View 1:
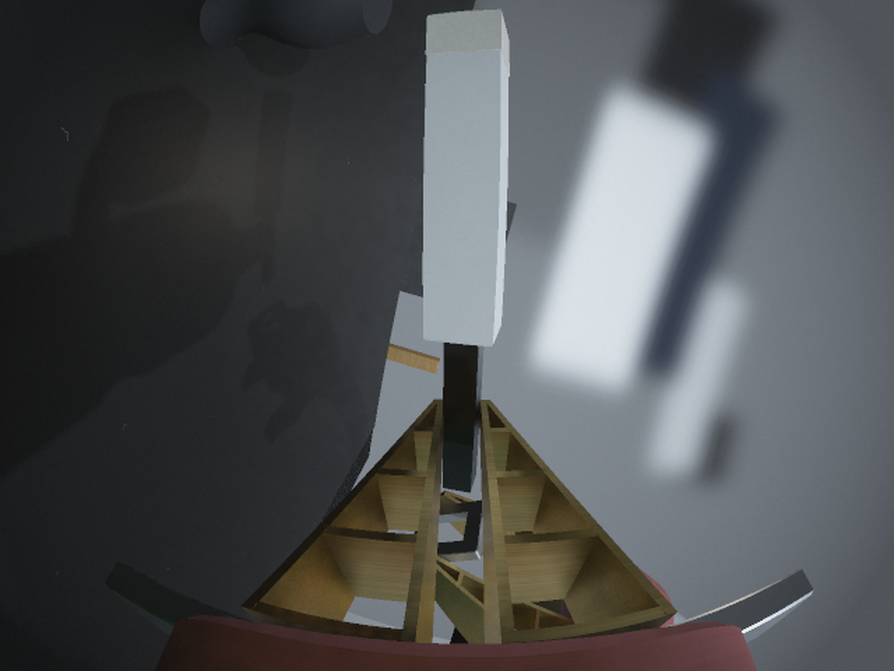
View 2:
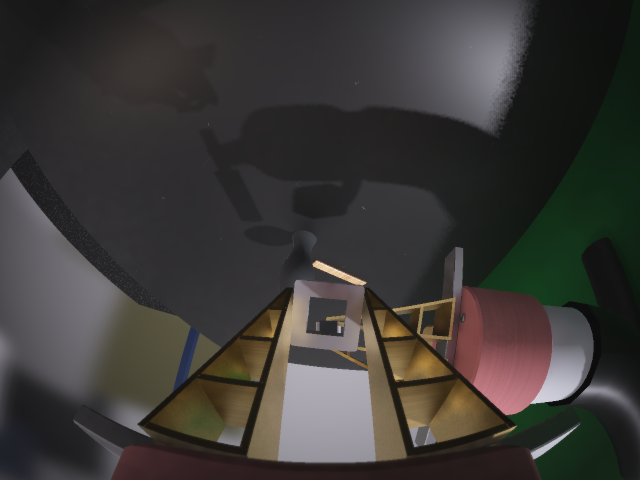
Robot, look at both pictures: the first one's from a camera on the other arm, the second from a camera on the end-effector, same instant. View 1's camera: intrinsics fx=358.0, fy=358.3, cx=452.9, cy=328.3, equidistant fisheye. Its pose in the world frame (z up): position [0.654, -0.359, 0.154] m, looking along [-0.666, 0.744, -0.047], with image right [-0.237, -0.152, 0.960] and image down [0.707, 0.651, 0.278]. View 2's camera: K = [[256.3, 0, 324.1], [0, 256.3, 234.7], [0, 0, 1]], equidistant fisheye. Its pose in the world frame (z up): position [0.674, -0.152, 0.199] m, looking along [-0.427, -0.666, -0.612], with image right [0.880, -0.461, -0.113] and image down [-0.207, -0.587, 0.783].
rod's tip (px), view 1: (459, 481)
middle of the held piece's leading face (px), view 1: (446, 527)
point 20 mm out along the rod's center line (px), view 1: (458, 523)
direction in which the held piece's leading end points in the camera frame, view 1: [-0.32, -0.92, -0.24]
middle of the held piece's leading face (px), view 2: (326, 314)
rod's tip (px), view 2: (328, 329)
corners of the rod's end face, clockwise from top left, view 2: (319, 320), (337, 320), (337, 338), (319, 338)
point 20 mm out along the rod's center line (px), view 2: (328, 326)
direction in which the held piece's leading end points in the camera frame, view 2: [0.03, 0.08, 1.00]
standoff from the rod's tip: 24.6 mm
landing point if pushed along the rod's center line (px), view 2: (326, 320)
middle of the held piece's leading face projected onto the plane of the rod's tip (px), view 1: (447, 477)
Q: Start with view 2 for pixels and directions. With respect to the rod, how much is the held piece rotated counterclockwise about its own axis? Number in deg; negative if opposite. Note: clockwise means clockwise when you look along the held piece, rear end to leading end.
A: -6
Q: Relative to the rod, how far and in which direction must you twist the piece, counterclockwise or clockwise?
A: Twist it 6° counterclockwise.
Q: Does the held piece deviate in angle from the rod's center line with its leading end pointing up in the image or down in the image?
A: up
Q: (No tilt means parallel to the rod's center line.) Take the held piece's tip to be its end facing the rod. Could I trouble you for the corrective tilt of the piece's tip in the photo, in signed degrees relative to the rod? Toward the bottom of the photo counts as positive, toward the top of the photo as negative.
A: +20°
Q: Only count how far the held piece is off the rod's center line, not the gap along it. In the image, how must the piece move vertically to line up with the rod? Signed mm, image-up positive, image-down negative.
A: -4.1 mm
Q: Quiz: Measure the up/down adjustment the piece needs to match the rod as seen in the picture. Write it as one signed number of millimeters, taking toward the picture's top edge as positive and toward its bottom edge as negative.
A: -4.1 mm
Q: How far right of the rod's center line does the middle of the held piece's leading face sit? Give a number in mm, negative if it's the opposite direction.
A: -0.7
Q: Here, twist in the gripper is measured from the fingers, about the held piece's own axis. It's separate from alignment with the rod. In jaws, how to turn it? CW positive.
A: -6°
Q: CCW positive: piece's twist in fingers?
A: -6°
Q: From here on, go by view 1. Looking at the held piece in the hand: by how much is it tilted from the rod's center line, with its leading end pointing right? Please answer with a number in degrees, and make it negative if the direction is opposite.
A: -20
